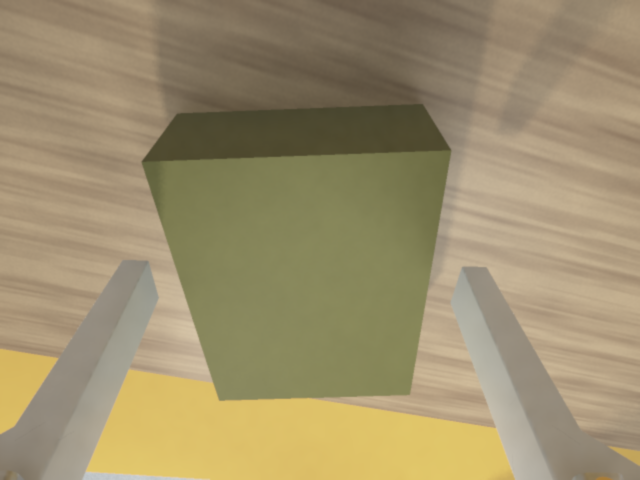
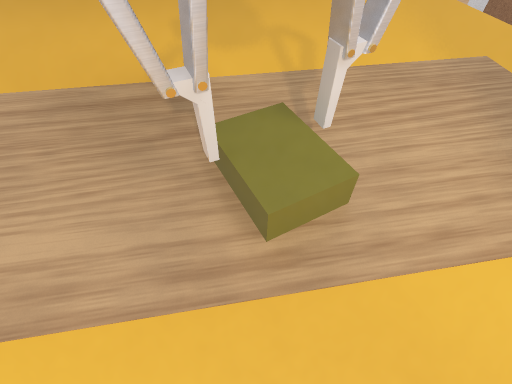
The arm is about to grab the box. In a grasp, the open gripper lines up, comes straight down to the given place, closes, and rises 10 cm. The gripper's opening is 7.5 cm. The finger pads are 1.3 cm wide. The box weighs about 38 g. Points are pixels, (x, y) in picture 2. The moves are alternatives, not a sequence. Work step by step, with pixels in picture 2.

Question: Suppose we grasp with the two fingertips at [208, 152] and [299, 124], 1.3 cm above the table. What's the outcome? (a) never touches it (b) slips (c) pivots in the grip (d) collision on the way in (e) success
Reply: Way in: clear.
The fingers overlap it by 1.5 cm from their tips.
Width at the pads: 6.2 cm
Once gripped, the pads press on it head-on.
Weight: about 38 g
Center of mass: [275, 163], 3.1 cm horizontally from the middle of where it's gripped
The pads can hold that.
Answer: e

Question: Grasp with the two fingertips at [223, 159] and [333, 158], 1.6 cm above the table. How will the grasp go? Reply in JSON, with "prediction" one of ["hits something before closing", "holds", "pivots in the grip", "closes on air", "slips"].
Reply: Way in: a finger hits the box at [222, 141].
Answer: {"prediction": "hits something before closing"}

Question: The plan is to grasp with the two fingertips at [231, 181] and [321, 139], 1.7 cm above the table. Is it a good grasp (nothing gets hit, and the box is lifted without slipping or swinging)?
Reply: Way in: clear.
The fingers overlap it by 1.1 cm from their tips.
Width at the pads: 6.3 cm
Once gripped, the pads press on it about 5° from head-on.
Weight: about 38 g
Center of mass: [275, 163], 0.0 cm horizontally from the middle of where it's gripped
The pads can hold that.
Answer: Yes.
